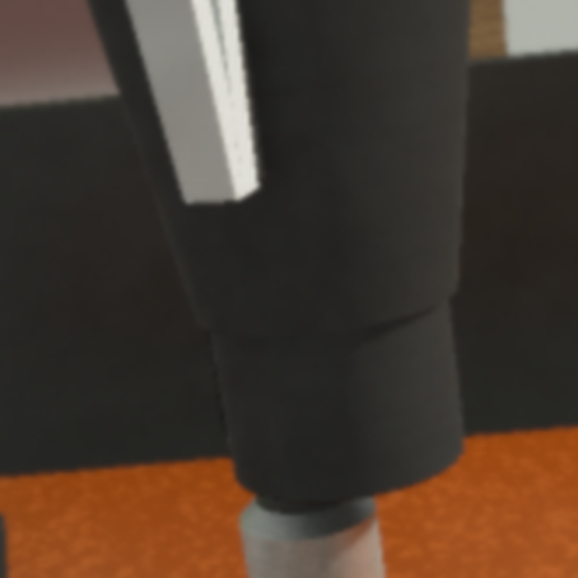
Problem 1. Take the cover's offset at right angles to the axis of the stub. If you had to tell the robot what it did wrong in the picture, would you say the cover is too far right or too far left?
I'd say it's too far right.
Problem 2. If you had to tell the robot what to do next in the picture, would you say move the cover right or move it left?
I'd say move it left.
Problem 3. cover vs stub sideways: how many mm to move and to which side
5.1 mm, left
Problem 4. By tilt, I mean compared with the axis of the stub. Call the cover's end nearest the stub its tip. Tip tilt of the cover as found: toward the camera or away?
As found, the tip is tilted 2° toward the camera.
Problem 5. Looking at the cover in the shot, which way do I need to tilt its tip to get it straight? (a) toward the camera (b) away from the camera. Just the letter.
b
